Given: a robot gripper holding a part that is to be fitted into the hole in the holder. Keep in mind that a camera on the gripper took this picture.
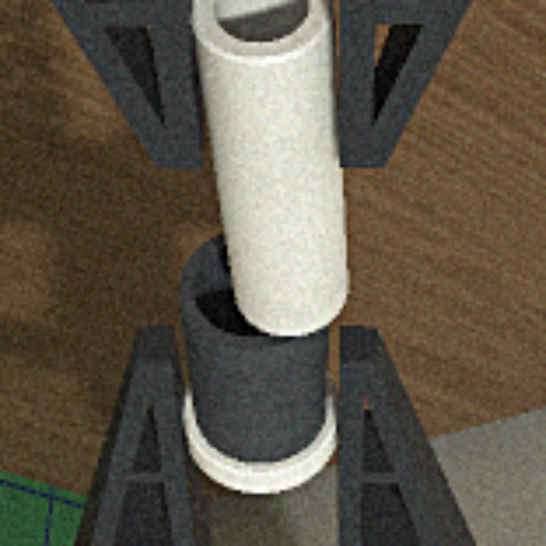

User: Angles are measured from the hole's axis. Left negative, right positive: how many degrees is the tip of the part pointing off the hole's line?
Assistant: 2°
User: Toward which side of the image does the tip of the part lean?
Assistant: Right
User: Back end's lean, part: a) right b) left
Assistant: b
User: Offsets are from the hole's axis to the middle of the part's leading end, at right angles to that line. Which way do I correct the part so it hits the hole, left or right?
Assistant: left
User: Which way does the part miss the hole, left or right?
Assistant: right
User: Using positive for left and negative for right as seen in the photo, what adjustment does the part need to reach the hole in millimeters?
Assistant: +4.2 mm
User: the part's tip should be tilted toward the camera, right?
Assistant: yes
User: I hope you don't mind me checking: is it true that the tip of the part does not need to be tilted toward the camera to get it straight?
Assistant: No
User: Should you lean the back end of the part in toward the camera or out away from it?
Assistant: away
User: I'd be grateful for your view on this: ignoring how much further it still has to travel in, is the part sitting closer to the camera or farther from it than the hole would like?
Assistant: closer
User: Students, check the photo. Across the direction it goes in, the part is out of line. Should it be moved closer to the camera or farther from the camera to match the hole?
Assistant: Farther
